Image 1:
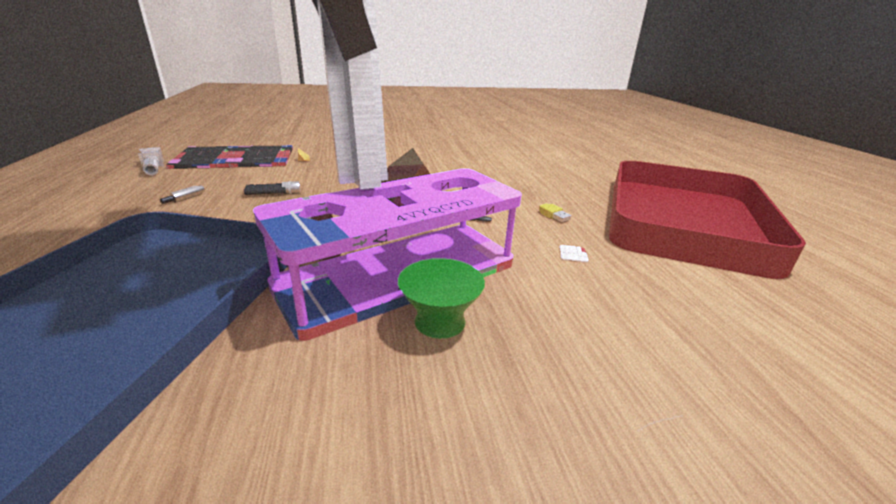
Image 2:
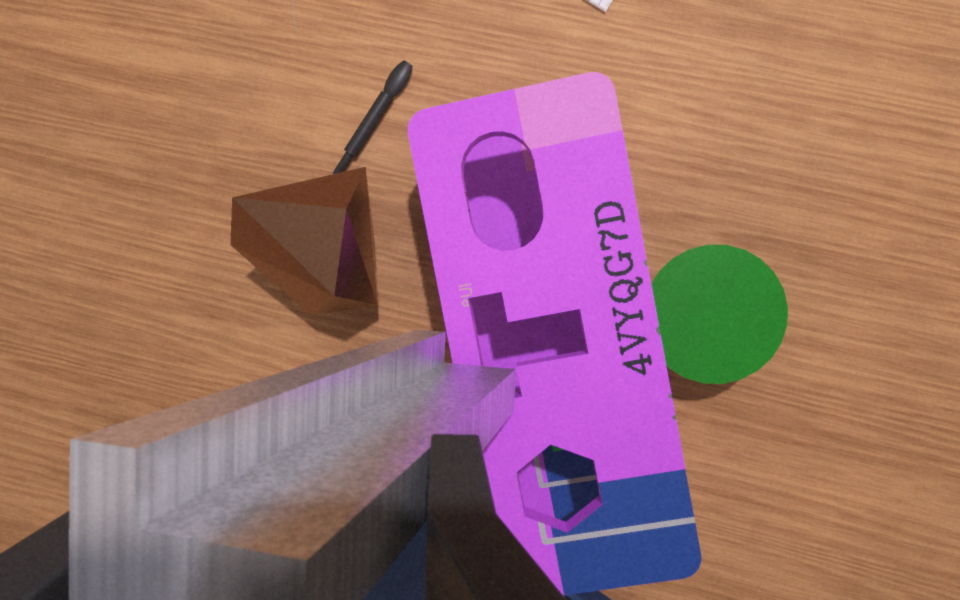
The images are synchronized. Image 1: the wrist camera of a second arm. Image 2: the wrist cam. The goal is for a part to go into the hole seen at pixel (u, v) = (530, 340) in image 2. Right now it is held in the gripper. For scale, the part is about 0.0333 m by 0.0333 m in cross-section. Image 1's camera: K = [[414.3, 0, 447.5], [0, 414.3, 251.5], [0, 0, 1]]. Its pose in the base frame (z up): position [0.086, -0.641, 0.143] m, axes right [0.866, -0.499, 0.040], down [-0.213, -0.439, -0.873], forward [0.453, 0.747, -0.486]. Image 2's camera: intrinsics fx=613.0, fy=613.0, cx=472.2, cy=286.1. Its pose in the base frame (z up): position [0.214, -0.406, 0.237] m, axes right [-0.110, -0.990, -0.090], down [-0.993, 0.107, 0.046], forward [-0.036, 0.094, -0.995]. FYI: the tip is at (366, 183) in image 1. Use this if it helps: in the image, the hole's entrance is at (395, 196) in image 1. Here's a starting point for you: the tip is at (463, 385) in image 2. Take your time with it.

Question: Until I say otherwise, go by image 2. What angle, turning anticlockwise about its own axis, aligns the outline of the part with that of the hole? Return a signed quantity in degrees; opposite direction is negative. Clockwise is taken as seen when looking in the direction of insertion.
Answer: 13
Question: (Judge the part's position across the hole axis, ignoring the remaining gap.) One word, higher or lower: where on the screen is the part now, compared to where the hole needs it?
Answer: lower
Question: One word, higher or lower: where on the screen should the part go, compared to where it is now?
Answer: higher
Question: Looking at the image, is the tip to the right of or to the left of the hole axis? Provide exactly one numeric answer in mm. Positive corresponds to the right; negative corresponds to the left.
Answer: -21.3
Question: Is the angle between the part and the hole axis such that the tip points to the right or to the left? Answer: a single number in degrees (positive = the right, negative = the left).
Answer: 10
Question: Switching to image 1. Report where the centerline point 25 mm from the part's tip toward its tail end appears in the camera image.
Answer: (362, 146)
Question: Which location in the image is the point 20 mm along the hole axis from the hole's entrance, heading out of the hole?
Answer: (394, 166)
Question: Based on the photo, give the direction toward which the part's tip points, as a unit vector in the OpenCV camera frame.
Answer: [0.02, 0.94, 0.35]
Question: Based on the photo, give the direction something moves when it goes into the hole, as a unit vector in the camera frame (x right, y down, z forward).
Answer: [-0.04, 0.87, 0.49]
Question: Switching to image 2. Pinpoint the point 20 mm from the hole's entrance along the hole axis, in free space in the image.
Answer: (531, 350)
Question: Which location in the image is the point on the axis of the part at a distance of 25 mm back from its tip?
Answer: (439, 402)
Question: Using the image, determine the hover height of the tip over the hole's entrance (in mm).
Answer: 2.9 mm
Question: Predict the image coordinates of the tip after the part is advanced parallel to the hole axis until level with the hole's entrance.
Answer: (464, 383)
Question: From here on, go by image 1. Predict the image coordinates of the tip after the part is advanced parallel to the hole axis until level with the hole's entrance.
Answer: (366, 187)
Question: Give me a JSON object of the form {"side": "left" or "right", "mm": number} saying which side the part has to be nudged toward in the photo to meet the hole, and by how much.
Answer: {"side": "right", "mm": 19.0}
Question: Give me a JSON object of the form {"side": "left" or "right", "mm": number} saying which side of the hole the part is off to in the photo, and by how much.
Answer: {"side": "left", "mm": 19.0}
